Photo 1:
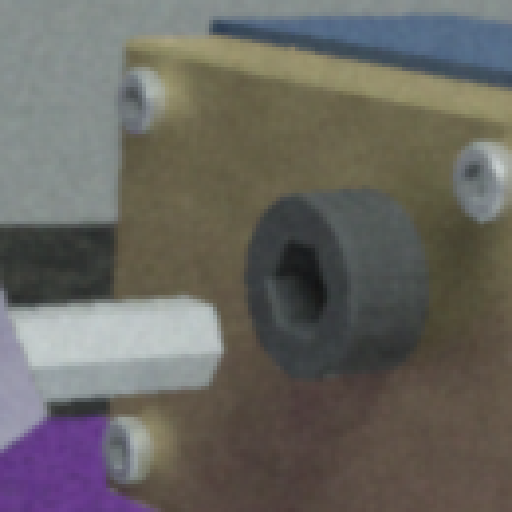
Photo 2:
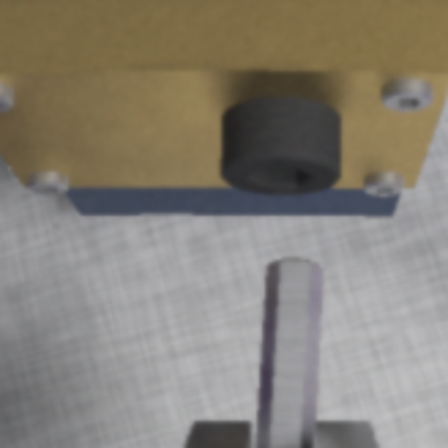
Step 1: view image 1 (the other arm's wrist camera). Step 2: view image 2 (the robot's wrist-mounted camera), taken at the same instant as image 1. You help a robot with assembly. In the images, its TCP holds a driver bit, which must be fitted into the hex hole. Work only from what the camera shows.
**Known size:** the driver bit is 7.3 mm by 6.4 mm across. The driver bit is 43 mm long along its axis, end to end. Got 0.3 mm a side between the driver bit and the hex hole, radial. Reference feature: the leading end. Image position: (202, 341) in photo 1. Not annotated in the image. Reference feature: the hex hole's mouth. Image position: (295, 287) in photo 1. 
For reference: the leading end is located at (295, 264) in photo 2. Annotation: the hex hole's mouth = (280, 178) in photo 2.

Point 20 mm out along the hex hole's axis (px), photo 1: (90, 306)
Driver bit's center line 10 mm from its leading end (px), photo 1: (93, 350)
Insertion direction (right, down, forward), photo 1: [0.82, 0.01, 0.57]
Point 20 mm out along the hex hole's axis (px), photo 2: (279, 333)
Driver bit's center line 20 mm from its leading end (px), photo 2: (286, 420)
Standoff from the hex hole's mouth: 1.05 cm
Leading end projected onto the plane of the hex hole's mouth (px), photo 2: (295, 186)
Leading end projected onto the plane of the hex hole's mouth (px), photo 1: (307, 329)
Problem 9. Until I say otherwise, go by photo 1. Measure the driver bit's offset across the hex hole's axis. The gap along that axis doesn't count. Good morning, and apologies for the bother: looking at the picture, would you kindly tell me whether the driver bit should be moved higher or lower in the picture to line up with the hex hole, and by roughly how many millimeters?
Higher, by 3.6 mm
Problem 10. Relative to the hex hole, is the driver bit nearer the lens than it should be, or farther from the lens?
Nearer
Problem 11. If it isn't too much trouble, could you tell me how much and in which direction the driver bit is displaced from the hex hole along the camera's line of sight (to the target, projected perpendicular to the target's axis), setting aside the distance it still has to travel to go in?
1.1 mm toward the camera
